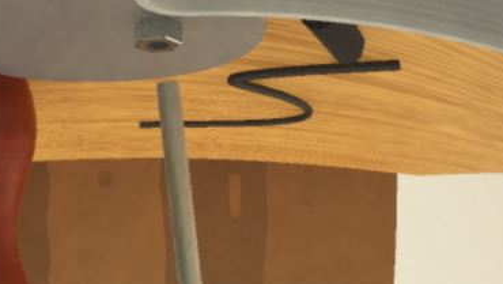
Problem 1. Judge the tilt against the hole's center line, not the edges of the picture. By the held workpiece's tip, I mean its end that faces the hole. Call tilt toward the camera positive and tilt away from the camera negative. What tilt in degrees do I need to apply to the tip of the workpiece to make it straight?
+2°
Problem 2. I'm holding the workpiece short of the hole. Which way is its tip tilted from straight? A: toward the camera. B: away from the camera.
B
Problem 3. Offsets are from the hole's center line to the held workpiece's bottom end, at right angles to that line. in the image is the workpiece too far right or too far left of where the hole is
too far right
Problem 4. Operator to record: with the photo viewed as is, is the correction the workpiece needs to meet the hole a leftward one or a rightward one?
Leftward
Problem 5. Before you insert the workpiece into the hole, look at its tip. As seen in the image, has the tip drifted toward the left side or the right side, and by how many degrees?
The left side, 6 degrees
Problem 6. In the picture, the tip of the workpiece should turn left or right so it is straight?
right
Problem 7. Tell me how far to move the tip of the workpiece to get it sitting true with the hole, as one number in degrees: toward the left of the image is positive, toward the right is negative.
-6°
